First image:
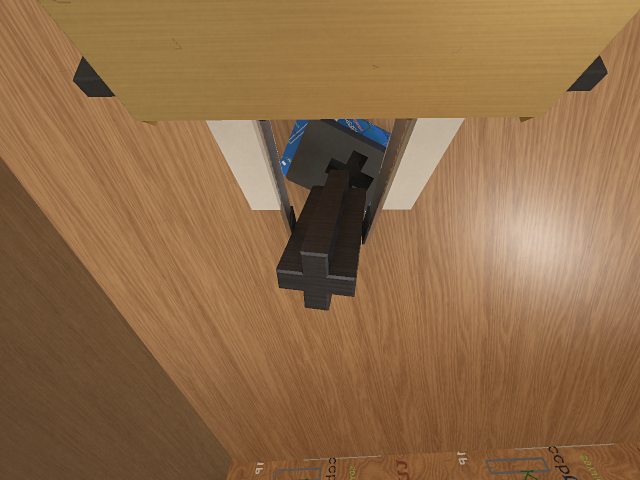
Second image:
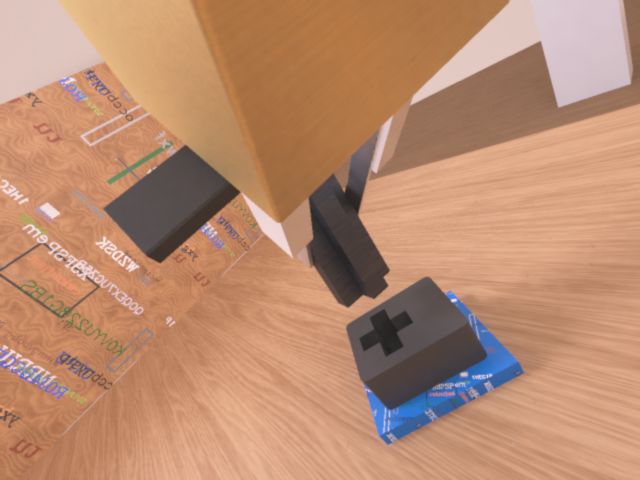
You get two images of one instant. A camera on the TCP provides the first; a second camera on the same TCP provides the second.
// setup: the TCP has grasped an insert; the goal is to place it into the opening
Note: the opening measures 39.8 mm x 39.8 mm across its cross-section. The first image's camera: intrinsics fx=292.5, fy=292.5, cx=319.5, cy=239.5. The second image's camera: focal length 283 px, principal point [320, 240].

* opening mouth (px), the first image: [349, 175]
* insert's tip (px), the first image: [339, 194]
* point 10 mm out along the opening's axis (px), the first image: [349, 179]
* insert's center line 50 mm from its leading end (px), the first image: [328, 233]
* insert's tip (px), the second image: [364, 288]
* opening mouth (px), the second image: [385, 330]
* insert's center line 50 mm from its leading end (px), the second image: [327, 226]
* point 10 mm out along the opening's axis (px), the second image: [378, 321]
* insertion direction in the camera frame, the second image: [0.56, 0.74, 0.38]
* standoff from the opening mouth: 34.8 mm
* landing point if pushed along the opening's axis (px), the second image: [388, 320]
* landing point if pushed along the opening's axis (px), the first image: [339, 179]
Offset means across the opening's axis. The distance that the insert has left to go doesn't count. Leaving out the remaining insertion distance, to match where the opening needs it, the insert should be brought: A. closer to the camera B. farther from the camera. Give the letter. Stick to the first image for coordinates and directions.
A
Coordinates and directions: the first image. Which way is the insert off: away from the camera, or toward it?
away
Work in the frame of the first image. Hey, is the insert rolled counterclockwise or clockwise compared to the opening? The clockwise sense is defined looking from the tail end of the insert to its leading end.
counterclockwise
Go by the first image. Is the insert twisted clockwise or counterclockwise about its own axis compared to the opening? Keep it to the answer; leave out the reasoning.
counterclockwise
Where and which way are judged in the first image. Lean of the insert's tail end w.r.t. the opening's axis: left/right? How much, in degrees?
left, 8°
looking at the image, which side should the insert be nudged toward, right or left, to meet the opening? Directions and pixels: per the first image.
right
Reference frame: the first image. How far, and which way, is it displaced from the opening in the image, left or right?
8.4 mm left
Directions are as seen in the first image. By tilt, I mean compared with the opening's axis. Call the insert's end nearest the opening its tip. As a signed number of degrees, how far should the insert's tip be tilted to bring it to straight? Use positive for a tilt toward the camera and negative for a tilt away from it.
-7°
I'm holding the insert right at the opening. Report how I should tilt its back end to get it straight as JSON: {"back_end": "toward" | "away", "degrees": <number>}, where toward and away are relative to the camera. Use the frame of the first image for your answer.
{"back_end": "toward", "degrees": 7}
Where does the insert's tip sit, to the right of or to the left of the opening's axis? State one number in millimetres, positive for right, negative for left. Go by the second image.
6.7
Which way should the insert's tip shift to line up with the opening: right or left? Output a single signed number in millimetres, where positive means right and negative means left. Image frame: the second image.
-6.7
